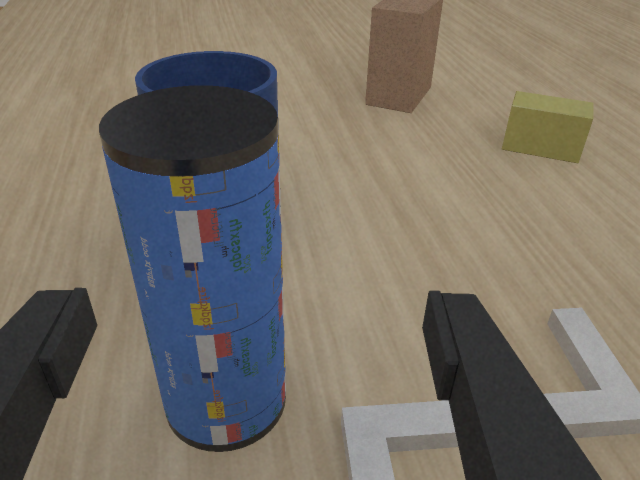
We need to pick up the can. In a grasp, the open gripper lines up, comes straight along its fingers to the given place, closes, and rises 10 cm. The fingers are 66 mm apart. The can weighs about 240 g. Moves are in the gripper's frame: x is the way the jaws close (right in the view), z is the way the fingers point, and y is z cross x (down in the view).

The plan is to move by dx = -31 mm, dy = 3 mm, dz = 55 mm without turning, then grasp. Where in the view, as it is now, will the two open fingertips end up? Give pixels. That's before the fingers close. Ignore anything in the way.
[46, 177] and [282, 179]

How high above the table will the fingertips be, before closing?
126 mm

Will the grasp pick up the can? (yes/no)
no

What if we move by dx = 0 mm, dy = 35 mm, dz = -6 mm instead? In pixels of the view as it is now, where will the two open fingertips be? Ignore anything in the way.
[119, 438] and [409, 439]
